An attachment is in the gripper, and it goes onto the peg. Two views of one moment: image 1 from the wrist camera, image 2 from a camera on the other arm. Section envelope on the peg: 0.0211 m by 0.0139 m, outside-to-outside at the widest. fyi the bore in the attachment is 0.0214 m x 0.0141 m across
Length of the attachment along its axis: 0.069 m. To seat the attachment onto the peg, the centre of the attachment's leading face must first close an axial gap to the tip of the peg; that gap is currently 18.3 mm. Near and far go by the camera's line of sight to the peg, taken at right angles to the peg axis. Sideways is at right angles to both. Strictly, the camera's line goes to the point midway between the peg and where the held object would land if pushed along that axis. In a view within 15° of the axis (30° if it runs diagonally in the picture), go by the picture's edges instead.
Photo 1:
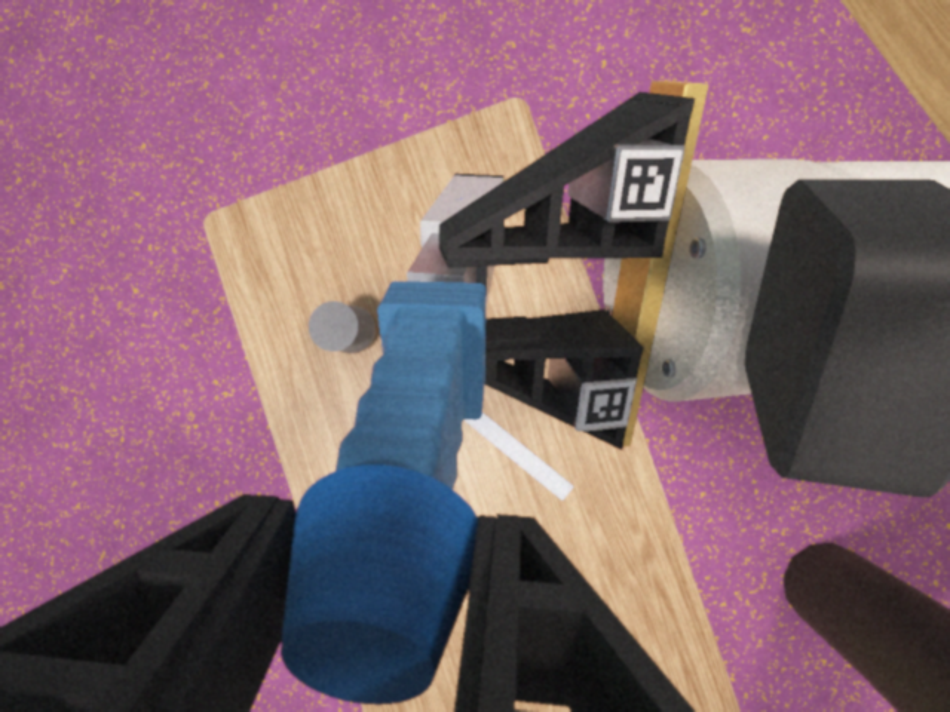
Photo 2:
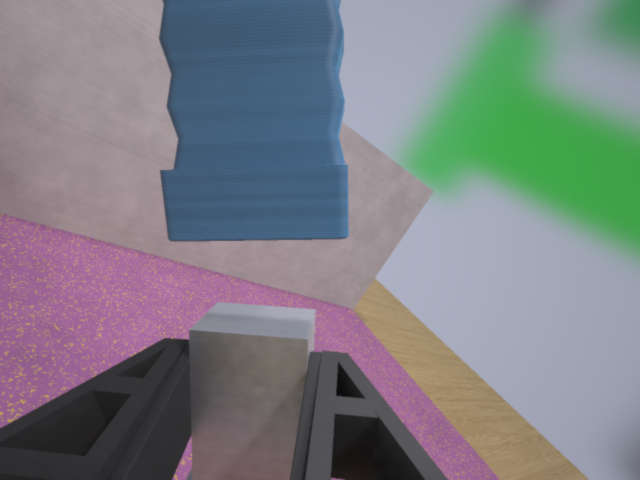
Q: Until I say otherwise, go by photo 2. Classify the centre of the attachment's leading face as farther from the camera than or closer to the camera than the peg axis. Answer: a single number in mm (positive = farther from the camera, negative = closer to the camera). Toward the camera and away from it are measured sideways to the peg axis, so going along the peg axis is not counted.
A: -4.5

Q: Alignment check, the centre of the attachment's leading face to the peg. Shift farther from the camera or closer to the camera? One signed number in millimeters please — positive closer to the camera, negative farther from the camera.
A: -4.5

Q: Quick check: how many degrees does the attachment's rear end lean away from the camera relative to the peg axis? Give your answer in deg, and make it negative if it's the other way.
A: -1

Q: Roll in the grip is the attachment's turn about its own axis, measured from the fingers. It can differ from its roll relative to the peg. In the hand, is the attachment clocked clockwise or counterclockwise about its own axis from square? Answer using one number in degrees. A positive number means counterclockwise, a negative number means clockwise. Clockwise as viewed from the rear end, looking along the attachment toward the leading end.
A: 0
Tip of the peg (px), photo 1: (435, 314)
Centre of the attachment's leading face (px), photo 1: (439, 338)
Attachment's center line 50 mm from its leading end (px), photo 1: (392, 526)
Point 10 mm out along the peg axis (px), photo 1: (428, 331)
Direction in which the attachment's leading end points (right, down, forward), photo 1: [0.07, -0.54, 0.84]
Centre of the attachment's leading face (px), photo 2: (268, 228)
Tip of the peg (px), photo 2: (257, 318)
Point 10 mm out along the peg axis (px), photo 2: (258, 268)
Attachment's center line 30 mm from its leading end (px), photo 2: (257, 37)
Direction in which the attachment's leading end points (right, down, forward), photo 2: [0.03, 0.98, 0.21]
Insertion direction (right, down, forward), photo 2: [-0.04, 0.98, 0.18]
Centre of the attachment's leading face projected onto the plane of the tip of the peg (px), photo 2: (267, 328)
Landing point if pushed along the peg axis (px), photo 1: (451, 305)

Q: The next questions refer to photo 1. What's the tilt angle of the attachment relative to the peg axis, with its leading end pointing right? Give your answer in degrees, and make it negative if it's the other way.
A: -3

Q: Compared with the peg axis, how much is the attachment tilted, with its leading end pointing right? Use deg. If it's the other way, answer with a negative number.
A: -3

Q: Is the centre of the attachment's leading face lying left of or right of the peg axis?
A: Right

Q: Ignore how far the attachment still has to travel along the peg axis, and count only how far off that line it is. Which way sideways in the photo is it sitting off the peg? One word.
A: right
